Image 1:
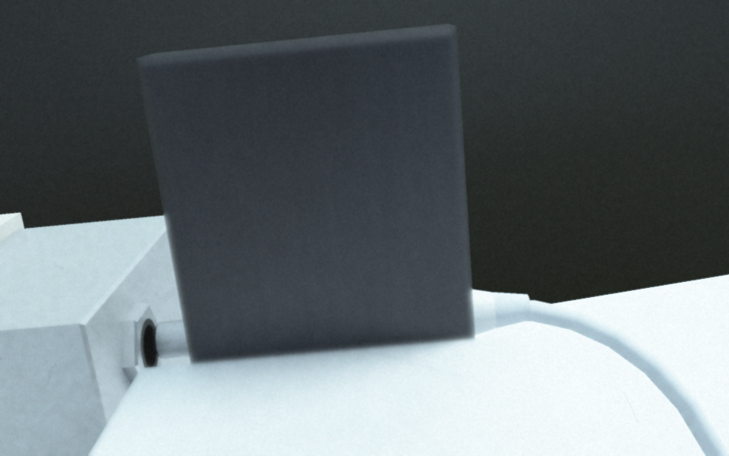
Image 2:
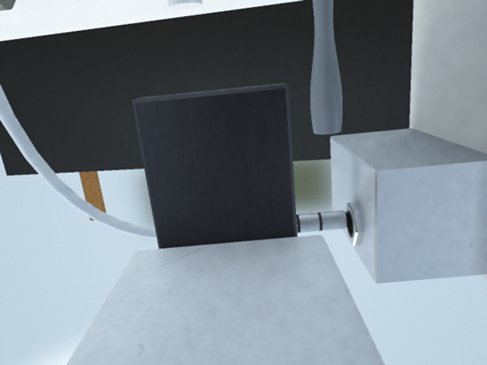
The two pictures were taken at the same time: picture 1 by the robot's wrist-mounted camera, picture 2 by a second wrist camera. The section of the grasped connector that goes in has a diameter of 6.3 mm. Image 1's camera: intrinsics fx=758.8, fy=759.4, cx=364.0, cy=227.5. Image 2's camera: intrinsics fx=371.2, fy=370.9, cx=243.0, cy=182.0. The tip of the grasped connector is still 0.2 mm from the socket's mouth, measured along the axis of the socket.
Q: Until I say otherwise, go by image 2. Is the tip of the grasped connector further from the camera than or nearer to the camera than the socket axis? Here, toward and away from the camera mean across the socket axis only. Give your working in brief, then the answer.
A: Image 2: tip at [347, 219], socket at [349, 224]
Image 1: tip at [156, 340], socket at [149, 346]
Let g be the gap along the axis, d the offset away from image 2's camera, and s the offset downward in image 2
s ≈ -1.7 mm
In image 2 it looks 0.8 mm out along the axis: 0.97 g + 0.24 d = 0.8
In image 1 it looks -0.8 mm across the axis (down is positive): -0.75 d - 0.66 s = -0.8
Solving: g = 0.2 mm, d = 2.6 mm
=> Further

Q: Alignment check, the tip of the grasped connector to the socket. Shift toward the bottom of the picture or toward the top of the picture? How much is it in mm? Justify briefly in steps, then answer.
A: Tip at [347, 219], socket at [349, 224]
Gap along the axis ≈ 0.2 mm
Pushed straight in, it lands at [347, 219]
Its miss has a component of 5.1 px toward the top of the picture
Scale that way ≈ 2.96 px/mm
Offset = 5.1 / 2.96 = 1.7 mm
=> Down, 1.7 mm
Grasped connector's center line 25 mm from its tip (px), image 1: [301, 327]
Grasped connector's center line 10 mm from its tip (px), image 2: [317, 221]
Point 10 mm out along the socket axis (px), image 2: [320, 226]
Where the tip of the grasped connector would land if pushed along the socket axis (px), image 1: [155, 340]
